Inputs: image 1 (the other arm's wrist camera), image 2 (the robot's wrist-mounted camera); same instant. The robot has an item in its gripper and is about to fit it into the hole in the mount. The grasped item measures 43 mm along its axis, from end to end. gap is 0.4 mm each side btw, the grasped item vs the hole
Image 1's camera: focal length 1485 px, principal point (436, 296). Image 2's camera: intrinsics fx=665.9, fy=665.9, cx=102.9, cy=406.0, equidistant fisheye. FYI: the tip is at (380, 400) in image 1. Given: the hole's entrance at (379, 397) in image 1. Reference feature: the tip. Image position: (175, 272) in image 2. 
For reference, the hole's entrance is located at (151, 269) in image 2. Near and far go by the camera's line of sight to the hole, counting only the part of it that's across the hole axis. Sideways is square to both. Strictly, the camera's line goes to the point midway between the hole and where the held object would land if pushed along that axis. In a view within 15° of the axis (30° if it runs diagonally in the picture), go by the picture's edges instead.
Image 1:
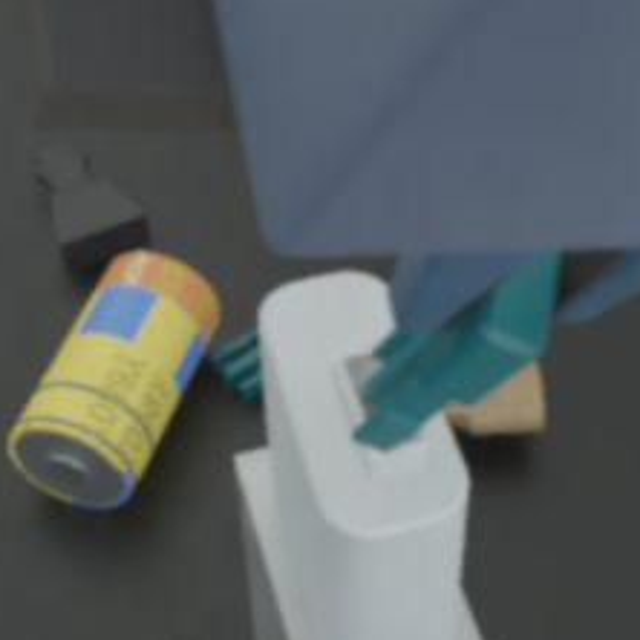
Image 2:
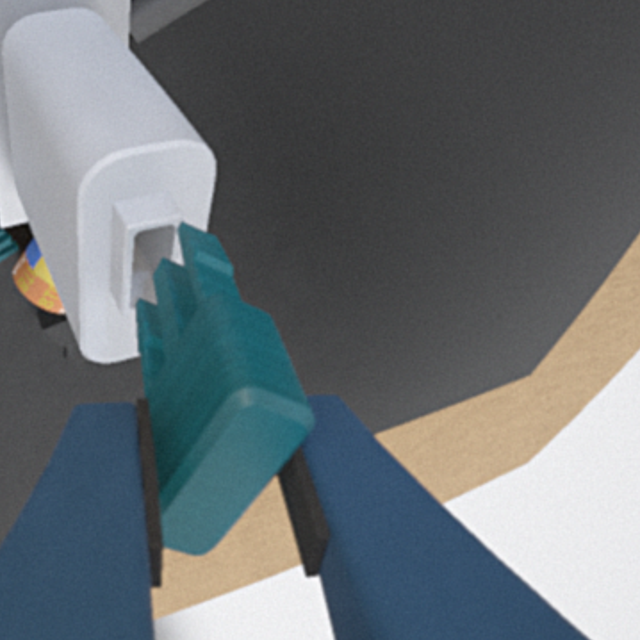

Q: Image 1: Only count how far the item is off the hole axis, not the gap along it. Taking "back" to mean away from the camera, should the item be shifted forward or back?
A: back
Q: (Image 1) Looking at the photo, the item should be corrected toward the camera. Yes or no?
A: No
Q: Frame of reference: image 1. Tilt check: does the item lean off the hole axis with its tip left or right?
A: Left
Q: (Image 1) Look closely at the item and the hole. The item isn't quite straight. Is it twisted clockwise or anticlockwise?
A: clockwise
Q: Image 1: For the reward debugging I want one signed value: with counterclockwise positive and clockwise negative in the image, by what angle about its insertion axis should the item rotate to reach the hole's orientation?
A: 27°
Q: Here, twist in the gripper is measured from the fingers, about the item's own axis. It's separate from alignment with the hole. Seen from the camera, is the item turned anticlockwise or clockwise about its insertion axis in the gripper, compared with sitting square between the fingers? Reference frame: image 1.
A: Clockwise
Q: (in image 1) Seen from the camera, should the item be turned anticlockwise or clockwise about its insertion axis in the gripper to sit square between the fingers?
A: Anticlockwise
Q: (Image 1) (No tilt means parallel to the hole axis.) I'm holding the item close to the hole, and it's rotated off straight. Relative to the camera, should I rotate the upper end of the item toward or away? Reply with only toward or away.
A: away
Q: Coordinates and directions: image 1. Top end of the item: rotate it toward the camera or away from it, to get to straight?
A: Away
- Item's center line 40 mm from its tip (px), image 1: (513, 283)
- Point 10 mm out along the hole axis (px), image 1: (380, 354)
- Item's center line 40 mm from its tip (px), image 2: (217, 463)
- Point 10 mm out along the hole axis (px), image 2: (177, 317)
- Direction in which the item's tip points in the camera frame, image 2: [-0.01, -0.61, 0.79]
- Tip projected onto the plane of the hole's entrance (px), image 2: (161, 247)
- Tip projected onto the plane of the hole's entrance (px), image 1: (380, 422)
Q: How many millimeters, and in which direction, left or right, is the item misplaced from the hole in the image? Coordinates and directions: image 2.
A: 2.8 mm, right
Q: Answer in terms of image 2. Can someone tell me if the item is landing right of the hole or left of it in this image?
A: It's landing right of it.
